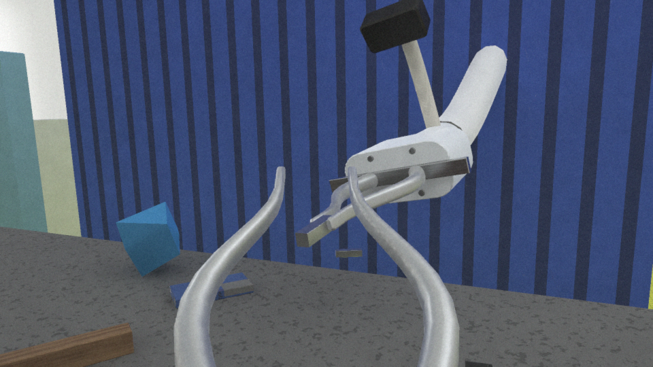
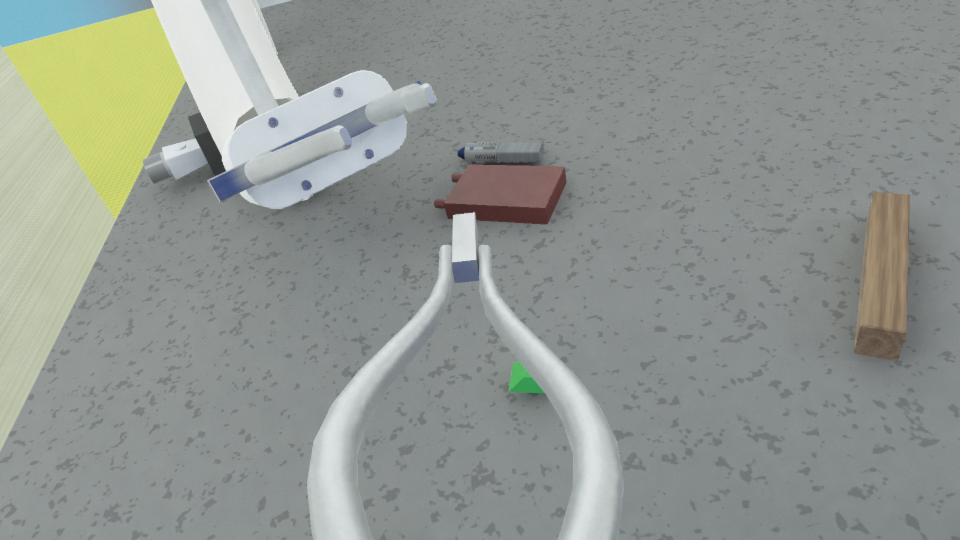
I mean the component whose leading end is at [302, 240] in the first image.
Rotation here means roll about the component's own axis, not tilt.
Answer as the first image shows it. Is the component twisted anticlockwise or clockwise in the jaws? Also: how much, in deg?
7° clockwise
